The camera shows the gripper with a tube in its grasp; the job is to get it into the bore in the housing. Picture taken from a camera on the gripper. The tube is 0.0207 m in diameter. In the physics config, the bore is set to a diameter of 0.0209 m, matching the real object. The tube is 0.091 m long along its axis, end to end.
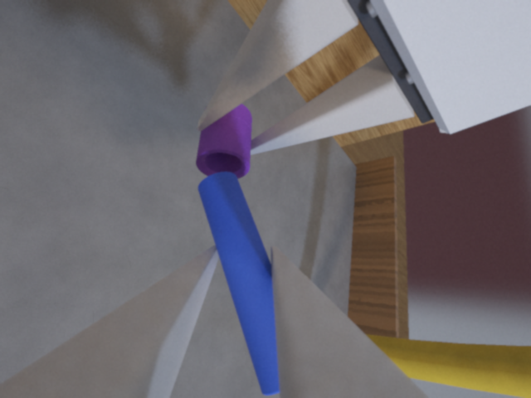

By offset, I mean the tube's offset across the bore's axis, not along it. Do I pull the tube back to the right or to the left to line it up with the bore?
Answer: right

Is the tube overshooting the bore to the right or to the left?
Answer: left

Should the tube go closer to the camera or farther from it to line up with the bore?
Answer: Farther

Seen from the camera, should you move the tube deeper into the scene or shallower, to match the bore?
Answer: Deeper

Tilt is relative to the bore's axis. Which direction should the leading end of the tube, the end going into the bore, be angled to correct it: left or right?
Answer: right

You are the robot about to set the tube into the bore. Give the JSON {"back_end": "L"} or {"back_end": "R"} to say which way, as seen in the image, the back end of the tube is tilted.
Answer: {"back_end": "R"}
